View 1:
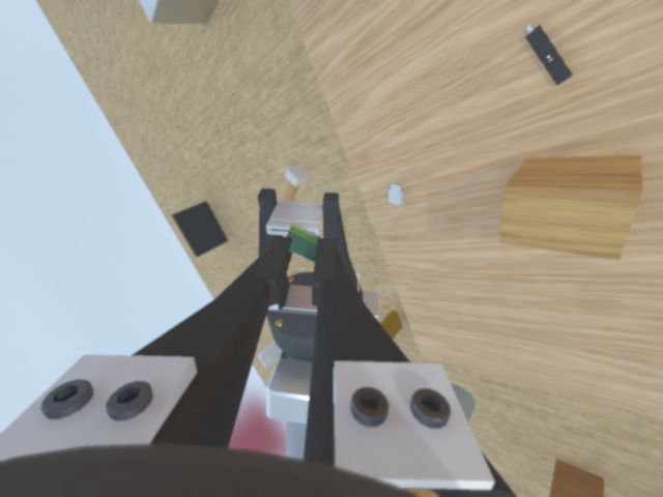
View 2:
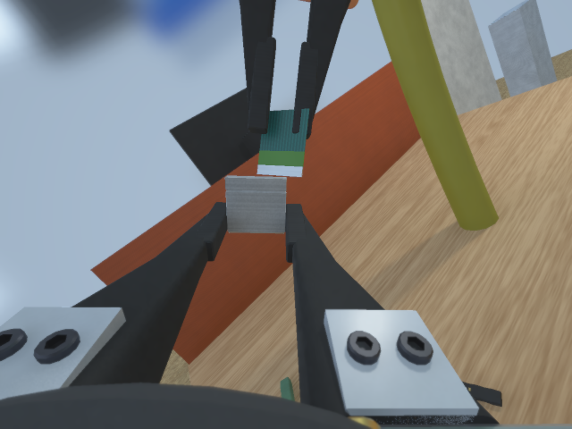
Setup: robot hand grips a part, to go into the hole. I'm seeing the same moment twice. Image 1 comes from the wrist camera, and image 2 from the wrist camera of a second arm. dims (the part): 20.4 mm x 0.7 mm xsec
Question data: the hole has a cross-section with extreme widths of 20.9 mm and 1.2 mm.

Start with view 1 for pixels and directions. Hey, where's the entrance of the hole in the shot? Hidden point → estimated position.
[292, 231]
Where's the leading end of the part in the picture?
[311, 233]
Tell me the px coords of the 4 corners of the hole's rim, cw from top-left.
[270, 228], [314, 232], [314, 234], [270, 231]
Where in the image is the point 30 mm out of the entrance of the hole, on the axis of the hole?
[276, 276]
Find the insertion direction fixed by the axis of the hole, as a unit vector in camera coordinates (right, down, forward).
[0.10, -0.62, 0.78]
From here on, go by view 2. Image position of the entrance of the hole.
[256, 177]
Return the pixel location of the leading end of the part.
[278, 175]
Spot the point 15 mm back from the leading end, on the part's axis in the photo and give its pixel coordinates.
[282, 138]
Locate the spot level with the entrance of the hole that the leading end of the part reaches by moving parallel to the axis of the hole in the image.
[278, 177]
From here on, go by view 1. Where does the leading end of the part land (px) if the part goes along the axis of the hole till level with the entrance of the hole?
[311, 232]
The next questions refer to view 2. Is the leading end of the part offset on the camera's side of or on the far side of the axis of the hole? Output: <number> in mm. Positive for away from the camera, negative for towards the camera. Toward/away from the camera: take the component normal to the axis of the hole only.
0
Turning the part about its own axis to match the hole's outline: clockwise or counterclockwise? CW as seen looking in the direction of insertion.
Counterclockwise
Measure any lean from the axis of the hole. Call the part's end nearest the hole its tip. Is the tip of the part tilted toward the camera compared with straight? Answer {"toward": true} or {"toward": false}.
{"toward": true}
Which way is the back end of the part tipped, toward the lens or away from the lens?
Away from the lens
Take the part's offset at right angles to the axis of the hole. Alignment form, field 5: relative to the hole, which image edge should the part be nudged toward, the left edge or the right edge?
Left edge
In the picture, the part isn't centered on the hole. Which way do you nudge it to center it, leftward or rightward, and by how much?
Leftward, 9 mm
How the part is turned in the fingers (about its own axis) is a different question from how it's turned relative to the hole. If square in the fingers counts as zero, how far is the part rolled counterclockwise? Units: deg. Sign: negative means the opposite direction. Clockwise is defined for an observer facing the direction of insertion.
-26.8
